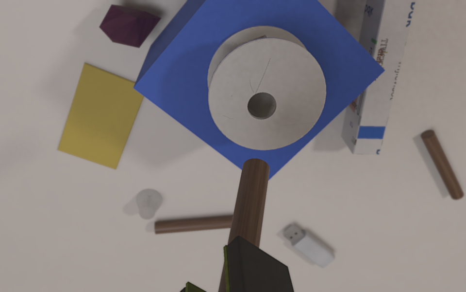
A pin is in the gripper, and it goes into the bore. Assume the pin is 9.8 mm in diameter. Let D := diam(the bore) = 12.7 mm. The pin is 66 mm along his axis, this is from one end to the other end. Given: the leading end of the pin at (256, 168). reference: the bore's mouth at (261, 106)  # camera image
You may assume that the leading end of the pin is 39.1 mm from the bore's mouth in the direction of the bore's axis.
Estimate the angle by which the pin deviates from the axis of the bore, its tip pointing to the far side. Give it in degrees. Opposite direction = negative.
-13
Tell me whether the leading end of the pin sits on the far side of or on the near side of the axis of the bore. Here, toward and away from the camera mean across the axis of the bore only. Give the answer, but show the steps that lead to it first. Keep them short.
Tip at (256, 168), bore at (261, 106)
Gap along the axis ≈ 39.1 mm
Pushed straight in, it lands at (246, 123)
Its miss has a component of 12.1 px to the far side
Scale that way ≈ 2.09 px/mm
Offset = 12.1 / 2.09 = 5.8 mm
Answer: Far side
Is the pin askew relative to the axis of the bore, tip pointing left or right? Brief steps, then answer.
Tip at (256, 168)
30 mm back along its center line: (244, 237)
If it were straight, that would be at (267, 218)
The difference has a component of 28.1 px left
At about 3.27 px/mm, that's 28.1 / 3.27 = 8.6 mm
Its back end leans asin(8.6 / 30) = 17° that way, so its tip points right
Answer: Right
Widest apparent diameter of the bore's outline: 29 px
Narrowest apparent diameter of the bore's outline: 27 px
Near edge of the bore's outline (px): (258, 92)
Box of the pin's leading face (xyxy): [242, 158, 269, 177]
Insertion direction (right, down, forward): [-0.07, -0.46, 0.89]
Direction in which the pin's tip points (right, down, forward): [0.16, -0.69, 0.71]
